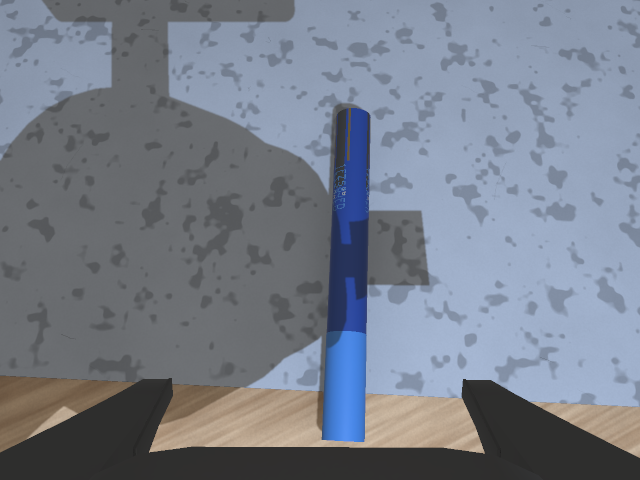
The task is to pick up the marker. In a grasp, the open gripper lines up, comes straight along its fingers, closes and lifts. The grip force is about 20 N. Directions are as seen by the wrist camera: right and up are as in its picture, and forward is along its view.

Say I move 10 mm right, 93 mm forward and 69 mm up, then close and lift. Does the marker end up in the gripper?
No

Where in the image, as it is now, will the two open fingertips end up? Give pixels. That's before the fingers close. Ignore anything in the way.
[261, 151] and [427, 152]

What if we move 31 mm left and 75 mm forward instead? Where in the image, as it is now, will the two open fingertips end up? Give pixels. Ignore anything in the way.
[143, 331] and [324, 332]

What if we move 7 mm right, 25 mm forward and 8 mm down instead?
[223, 390] and [464, 391]

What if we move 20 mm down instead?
[172, 472] and [462, 473]

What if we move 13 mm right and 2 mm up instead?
[231, 378] and [520, 379]

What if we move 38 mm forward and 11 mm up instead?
[207, 314] and [428, 315]

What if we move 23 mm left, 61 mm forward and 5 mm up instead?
[153, 324] and [347, 325]

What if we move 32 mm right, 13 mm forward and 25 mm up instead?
[313, 273] and [575, 275]
